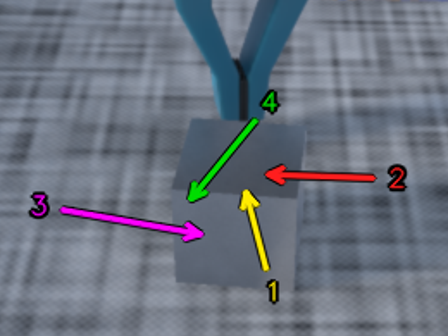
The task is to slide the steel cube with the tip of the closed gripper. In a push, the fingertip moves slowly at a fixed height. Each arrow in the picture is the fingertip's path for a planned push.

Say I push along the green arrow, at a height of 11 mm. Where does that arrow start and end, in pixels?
From (255, 120) to (191, 198)

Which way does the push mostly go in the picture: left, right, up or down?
down

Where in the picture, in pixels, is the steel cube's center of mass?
(241, 203)

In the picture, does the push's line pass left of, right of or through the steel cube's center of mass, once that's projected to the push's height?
Left of it

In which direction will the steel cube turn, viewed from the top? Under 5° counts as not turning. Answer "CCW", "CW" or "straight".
CCW
